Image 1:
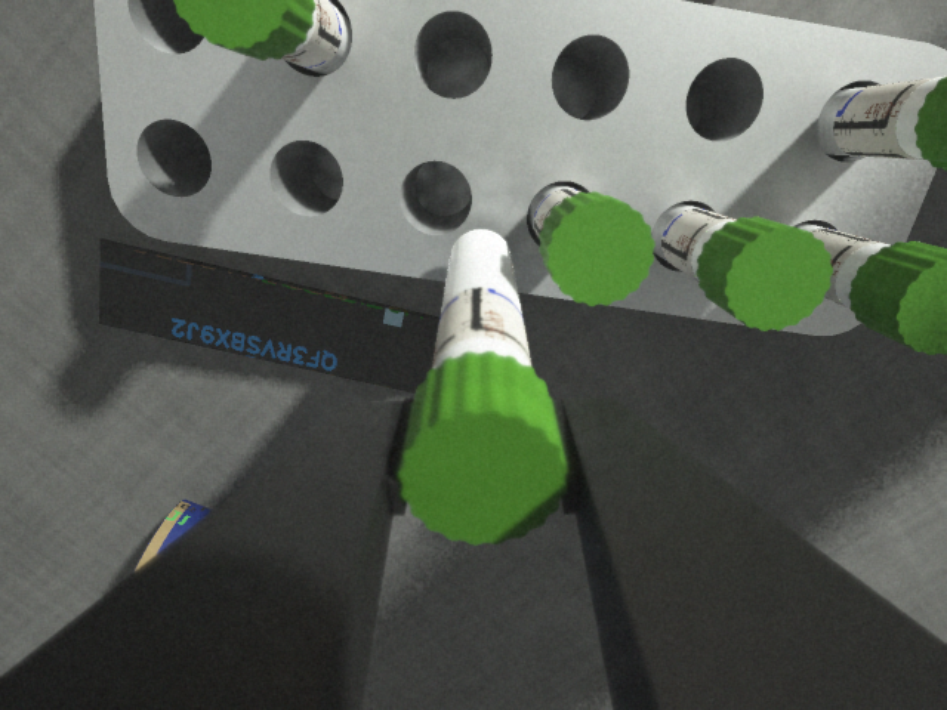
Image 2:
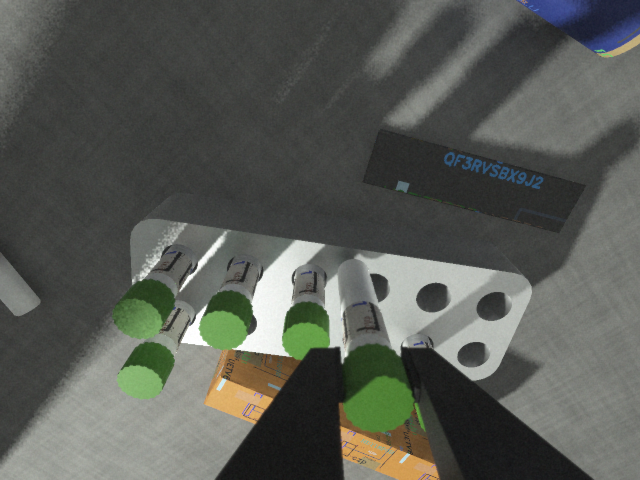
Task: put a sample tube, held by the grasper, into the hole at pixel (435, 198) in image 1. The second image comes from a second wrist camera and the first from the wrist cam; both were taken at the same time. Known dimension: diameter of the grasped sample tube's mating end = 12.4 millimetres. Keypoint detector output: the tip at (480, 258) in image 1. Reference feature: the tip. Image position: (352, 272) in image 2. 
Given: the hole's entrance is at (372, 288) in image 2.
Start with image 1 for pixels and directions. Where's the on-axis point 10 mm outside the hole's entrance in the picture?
(432, 204)
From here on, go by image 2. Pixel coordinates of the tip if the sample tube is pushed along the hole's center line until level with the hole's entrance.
(351, 265)
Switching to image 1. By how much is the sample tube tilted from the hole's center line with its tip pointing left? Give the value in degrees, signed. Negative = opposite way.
0
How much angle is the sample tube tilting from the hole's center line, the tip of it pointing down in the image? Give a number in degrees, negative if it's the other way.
-5
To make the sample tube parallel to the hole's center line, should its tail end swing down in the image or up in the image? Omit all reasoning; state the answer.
up
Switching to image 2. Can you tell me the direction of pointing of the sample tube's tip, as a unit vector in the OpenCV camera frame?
[0.00, -0.33, 0.94]
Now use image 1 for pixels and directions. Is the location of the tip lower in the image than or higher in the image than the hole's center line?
lower
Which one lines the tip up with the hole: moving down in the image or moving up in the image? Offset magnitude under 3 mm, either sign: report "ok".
up
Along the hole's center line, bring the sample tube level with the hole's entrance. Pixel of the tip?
(480, 252)
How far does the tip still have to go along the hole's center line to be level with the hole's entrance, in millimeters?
6.3 mm
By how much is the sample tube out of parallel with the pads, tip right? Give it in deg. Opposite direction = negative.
0
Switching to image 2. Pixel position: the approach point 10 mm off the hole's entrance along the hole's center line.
(375, 302)
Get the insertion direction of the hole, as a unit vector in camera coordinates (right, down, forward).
[0.01, -0.42, 0.91]
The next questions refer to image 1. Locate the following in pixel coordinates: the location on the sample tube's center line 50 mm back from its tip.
(481, 377)
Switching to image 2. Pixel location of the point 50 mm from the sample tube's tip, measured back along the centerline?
(367, 349)
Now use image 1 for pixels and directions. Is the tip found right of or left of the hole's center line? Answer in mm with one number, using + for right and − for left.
+9.2
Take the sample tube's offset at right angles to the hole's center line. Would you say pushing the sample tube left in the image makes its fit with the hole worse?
No
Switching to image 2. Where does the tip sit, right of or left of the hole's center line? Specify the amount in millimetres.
left, 6.5 mm
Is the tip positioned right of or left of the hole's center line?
left
